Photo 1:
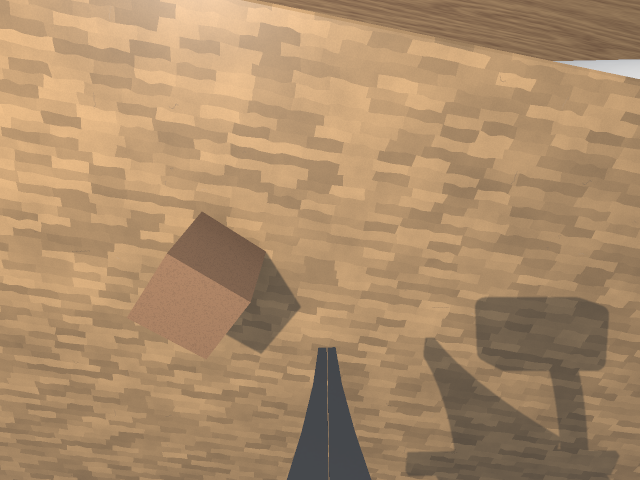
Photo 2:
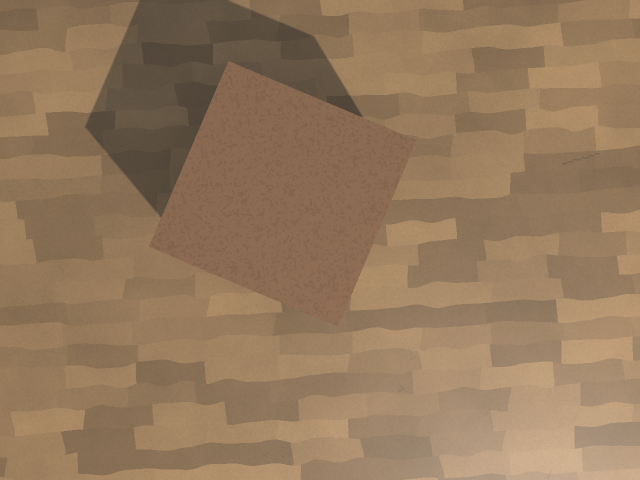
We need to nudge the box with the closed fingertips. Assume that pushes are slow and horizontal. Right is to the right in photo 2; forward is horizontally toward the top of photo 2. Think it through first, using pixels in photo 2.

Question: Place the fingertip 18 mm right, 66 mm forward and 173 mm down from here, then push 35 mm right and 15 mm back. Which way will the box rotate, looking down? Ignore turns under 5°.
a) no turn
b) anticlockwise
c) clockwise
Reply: Center of mass: (287, 202)
Path: (134, 222) to (227, 261)
Looking along the push, its line passes 28 mm right of the center of mass.
Pushing on the right turns it counterclockwise.
Answer: b
